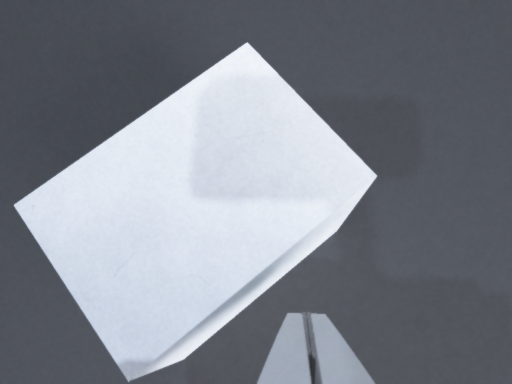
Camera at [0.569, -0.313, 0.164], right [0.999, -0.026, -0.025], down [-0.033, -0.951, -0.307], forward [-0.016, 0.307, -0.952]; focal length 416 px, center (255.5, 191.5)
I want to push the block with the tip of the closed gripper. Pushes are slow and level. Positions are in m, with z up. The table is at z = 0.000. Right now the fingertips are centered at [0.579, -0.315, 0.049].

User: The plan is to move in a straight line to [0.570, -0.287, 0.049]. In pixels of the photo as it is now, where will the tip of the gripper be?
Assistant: [270, 228]

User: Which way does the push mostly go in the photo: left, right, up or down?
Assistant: up

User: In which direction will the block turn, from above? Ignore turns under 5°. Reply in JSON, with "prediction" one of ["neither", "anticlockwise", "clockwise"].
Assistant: {"prediction": "anticlockwise"}
